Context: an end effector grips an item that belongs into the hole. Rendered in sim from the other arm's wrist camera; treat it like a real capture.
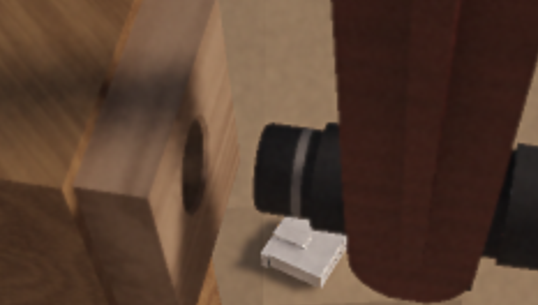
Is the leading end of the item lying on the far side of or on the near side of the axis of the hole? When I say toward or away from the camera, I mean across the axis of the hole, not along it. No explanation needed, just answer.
near side
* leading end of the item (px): (262, 167)
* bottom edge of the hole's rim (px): (191, 211)
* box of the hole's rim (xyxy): [182, 119, 208, 211]
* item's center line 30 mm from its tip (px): (476, 200)
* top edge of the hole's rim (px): (200, 119)
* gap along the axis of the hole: 10.2 mm
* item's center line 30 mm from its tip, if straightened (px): (476, 200)
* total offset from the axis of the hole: 2.8 mm
